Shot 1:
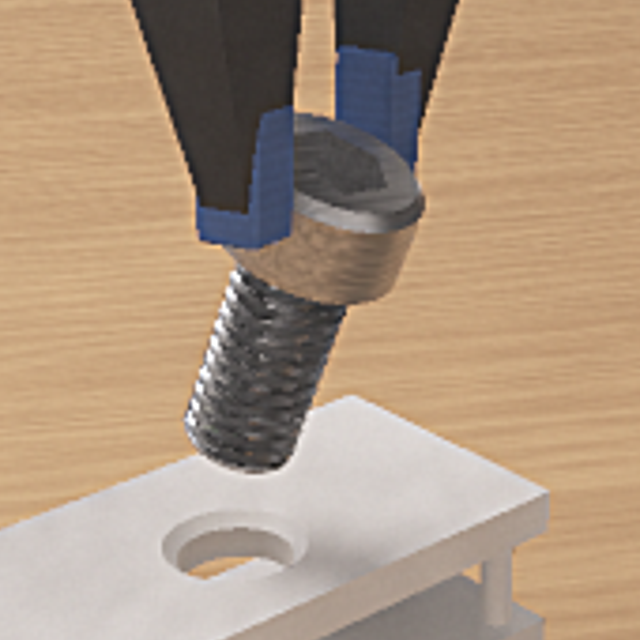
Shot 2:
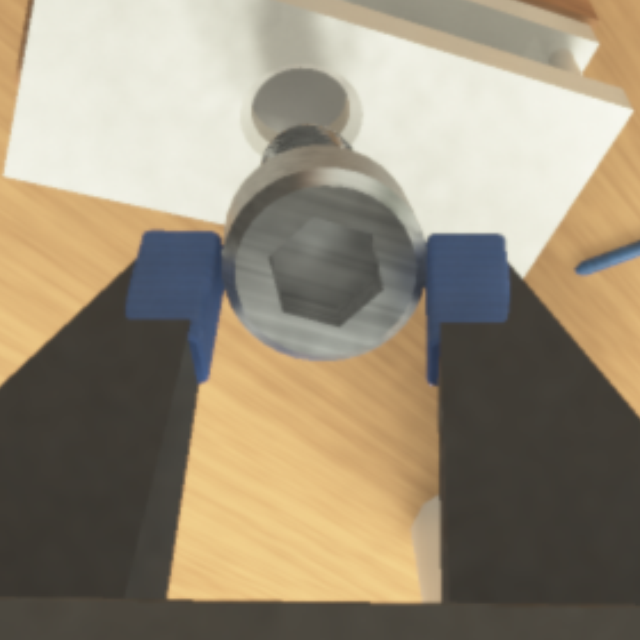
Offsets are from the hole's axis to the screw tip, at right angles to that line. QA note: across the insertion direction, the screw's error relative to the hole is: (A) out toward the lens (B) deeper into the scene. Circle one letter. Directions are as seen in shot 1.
A
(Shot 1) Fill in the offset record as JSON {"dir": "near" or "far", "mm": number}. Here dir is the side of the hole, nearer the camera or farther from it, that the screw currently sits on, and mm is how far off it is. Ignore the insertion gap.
{"dir": "near", "mm": 1}
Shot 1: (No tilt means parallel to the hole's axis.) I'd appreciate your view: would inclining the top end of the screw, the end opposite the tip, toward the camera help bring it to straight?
No
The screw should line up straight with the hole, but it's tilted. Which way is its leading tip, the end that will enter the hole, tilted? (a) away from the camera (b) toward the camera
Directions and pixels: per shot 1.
a
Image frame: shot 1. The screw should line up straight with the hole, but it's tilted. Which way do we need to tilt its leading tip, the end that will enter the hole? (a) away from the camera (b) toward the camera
b
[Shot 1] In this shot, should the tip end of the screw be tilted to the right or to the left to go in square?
It should be tilted to the right.
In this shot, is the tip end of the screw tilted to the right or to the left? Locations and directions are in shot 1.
It's tilted to the left.
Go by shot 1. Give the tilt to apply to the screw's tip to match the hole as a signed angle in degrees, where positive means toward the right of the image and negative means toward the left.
+18.6°
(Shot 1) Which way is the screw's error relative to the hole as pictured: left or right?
Right
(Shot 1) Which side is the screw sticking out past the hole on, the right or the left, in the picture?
right
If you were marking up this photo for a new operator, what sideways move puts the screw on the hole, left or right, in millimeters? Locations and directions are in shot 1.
Left, 1 mm
